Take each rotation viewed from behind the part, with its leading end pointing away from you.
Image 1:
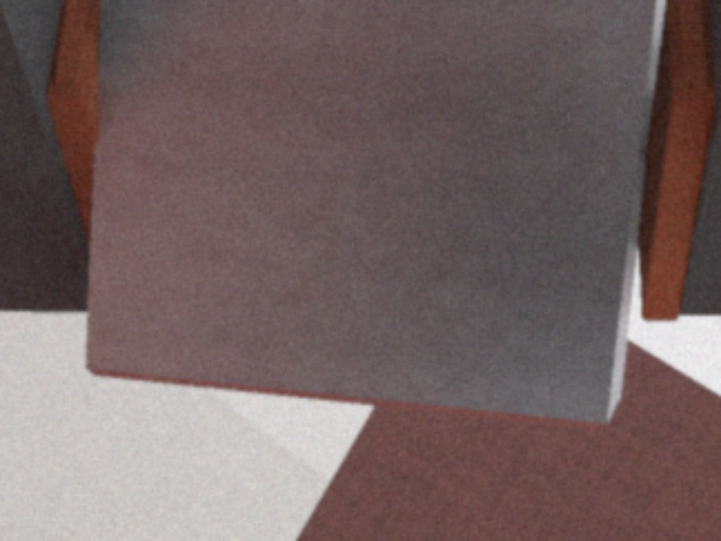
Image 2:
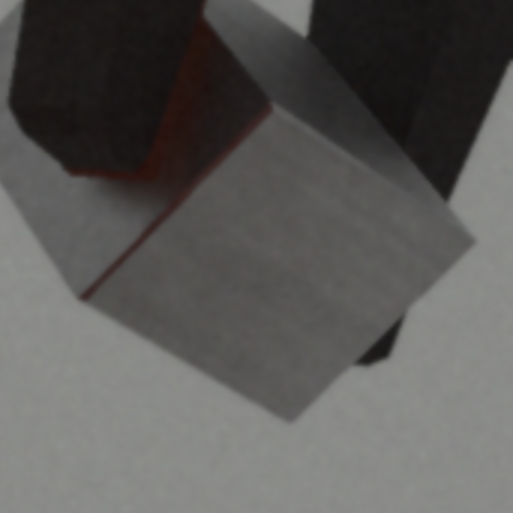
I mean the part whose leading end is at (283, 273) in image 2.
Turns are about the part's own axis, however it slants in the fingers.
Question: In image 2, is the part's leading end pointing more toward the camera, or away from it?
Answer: Toward
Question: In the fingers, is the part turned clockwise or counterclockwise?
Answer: Clockwise
